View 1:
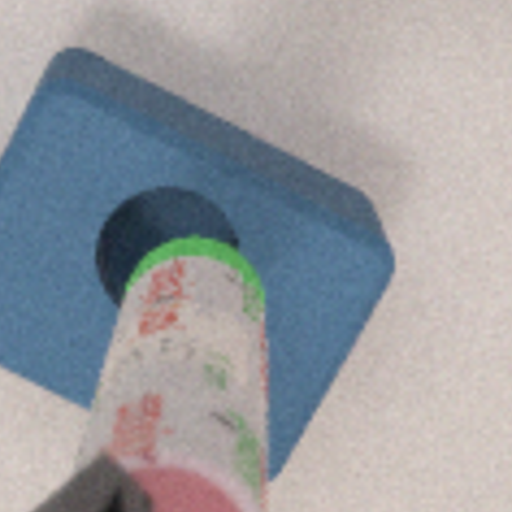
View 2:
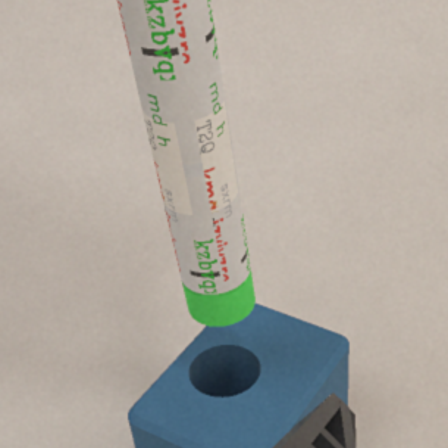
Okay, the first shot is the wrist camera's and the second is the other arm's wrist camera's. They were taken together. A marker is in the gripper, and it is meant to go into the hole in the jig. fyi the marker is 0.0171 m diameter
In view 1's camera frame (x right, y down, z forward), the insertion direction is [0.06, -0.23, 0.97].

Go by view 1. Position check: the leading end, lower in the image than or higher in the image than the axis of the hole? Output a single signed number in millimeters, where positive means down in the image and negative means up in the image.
1
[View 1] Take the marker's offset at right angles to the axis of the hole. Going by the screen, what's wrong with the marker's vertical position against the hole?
It's low
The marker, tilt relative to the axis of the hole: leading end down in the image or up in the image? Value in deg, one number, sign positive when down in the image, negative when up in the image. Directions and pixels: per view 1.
2.6
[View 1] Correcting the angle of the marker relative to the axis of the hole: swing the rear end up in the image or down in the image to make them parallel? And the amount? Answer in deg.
down, 2.6°
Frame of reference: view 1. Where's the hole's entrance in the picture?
(167, 257)
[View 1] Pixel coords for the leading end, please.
(195, 304)
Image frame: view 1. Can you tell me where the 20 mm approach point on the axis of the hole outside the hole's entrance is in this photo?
(167, 298)
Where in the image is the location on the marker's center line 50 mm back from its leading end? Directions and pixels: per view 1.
(179, 420)
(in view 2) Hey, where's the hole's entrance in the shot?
(224, 370)
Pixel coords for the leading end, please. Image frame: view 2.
(222, 305)
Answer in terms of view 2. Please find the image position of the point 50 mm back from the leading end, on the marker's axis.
(190, 136)
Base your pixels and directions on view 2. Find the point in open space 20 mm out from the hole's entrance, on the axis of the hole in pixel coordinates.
(218, 314)
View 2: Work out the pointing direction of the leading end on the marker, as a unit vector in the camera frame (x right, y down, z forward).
[0.06, 0.72, 0.70]
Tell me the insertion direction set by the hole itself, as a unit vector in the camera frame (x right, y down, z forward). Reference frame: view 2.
[0.01, 0.74, 0.67]
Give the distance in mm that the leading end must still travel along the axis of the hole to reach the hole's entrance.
20 mm
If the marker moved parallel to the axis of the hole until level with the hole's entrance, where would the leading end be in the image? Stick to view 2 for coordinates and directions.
(228, 360)
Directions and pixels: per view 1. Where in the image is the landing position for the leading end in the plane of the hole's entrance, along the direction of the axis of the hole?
(193, 262)
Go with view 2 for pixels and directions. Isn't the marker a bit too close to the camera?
No
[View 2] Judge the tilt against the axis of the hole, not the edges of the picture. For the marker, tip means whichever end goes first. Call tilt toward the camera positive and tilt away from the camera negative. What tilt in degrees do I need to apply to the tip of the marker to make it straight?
+1.8°
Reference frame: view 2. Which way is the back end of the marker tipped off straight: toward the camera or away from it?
The back end is tipped toward the camera.
